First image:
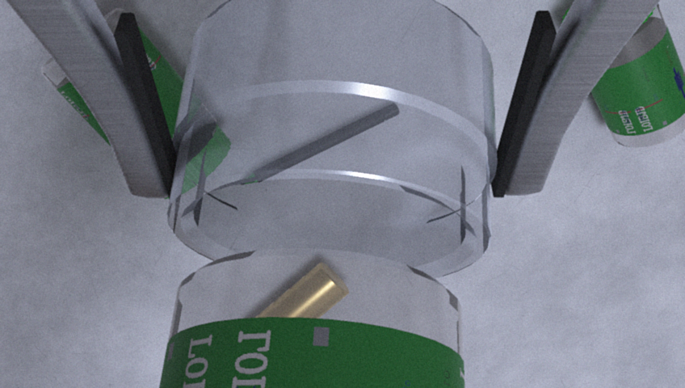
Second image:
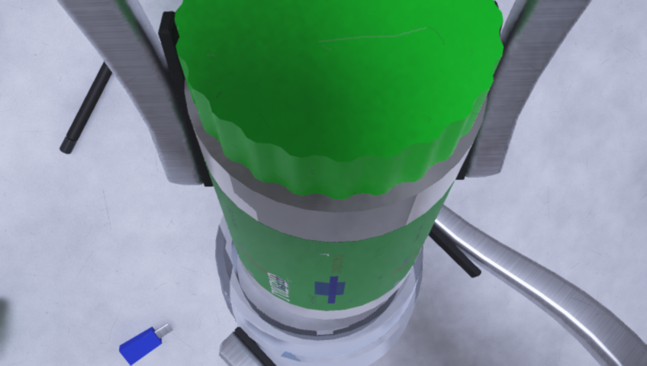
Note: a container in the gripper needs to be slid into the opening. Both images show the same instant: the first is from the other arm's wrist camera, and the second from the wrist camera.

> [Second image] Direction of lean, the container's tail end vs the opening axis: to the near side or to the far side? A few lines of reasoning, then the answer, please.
Leading end at [327, 229]
50 mm back along its center line: [332, 140]
If it were straight, that would be at [321, 128]
The difference has a component of 12.3 px to the near side
At about 4.21 px/mm, that's 12.3 / 4.21 = 2.9 mm
Its tail end leans asin(2.9 / 50) = 3° that way, so its leading end points to the far side
Final answer: near side

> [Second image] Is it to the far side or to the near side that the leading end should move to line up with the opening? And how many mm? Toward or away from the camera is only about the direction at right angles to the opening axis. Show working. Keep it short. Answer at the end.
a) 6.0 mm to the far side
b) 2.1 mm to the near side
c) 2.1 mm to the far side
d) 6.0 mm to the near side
The second image: leading end at [327, 229], opening at [318, 240]
The first image: leading end at [320, 299], opening at [328, 241]
Let g be the gap along the axis, d the offset away from the second image's camera, and s the offset to the right in the second image
s ≈ 2.6 mm
In the second image it looks 2.8 mm out along the axis: 0.39 g + 0.92 d - 0.02 s = 2.8
In the first image it looks 10.4 mm out along the axis: 0.94 g + 0.26 d - 0.21 s = 10.4
Solving: g = 12.2 mm, d = -2.1 mm
Final answer: c
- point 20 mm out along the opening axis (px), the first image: [320, 346]
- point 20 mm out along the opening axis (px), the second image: [316, 211]
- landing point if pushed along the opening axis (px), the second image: [328, 246]
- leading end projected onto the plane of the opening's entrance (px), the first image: [325, 235]
